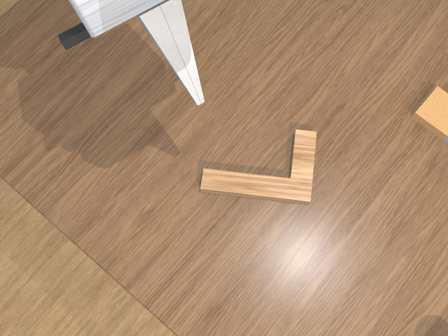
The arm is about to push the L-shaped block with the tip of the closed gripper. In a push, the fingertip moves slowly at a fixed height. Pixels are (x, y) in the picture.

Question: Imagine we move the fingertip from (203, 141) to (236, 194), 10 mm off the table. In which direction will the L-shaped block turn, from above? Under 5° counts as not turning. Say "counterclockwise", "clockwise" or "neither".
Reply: counterclockwise
